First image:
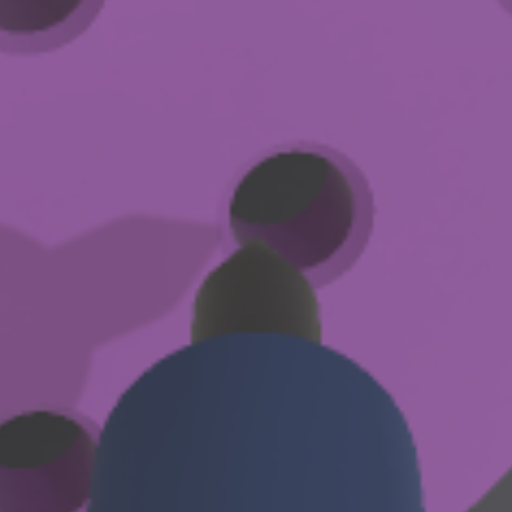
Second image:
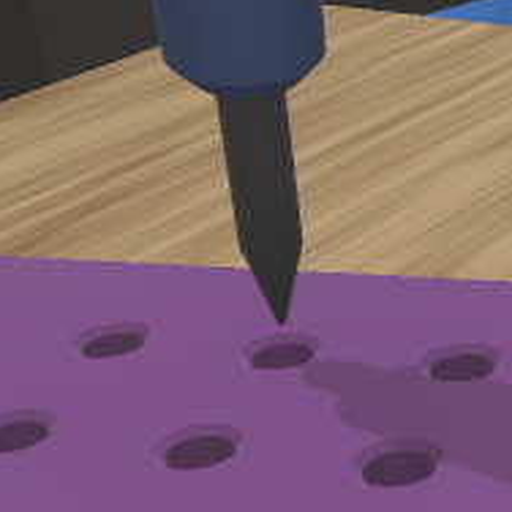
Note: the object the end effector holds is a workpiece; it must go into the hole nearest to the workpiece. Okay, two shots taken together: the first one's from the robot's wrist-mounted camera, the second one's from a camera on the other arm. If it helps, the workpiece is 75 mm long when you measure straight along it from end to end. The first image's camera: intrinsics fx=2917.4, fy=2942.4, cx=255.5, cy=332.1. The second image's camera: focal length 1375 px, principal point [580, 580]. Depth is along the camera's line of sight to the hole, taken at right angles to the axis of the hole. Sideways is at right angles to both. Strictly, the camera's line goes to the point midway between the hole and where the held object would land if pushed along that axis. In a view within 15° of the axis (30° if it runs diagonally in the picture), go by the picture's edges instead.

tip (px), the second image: [281, 322]
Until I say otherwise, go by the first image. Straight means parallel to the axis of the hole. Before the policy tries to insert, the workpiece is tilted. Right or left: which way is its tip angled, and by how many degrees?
Right, 9 degrees
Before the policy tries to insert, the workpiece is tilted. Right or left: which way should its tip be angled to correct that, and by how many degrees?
Left, 9 degrees
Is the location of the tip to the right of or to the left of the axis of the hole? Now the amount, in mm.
left, 2.4 mm
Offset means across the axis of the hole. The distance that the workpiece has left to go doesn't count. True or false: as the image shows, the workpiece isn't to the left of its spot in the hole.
False
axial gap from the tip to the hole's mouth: 4.2 mm
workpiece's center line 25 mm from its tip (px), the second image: [247, 72]
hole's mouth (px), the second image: [281, 350]
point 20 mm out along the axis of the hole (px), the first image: [379, 377]
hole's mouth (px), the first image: [295, 218]
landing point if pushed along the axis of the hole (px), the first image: [241, 216]
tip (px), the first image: [255, 246]
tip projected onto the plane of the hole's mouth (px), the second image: [289, 361]
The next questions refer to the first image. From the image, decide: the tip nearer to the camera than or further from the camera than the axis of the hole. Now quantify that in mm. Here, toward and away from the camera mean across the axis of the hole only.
nearer, 1.5 mm
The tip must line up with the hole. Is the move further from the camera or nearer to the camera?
further
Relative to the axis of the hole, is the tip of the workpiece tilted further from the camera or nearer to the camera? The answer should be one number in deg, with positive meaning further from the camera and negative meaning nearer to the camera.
+5
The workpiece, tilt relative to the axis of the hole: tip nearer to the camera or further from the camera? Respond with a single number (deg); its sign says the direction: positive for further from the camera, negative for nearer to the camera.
+5
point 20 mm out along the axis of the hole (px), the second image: [242, 152]
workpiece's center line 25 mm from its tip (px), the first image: [255, 464]
